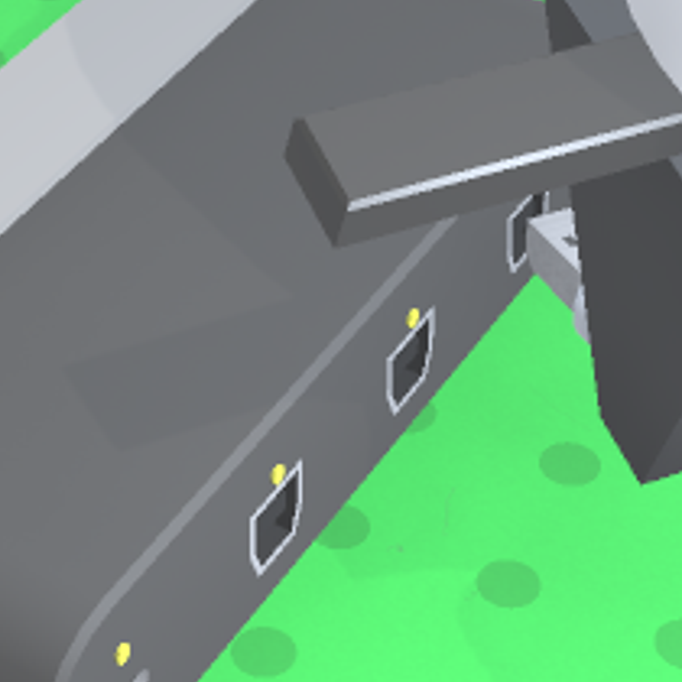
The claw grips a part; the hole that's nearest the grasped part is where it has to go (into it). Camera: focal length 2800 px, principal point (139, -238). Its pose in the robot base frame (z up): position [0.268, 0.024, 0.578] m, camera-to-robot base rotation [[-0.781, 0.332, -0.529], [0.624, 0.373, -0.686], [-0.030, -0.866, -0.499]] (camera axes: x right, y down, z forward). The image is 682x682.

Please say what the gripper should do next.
Tilt the part's tail end 18° toward the top of the picture and 26° further from the camera, pivoting on its tip. Turn it 4° anticlockwise, as seen from its tail end. Then push it straight in.

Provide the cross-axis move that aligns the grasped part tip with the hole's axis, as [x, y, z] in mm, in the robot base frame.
[0.0, 0.0, 0.0]

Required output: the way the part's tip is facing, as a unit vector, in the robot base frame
[-0.24, -0.97, -0.05]

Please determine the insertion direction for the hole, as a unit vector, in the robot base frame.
[0.30, -0.96, 0.00]

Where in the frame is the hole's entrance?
(527, 226)

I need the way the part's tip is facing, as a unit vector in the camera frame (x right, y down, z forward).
[-0.41, -0.40, 0.82]

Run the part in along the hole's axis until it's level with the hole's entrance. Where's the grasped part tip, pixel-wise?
(527, 226)
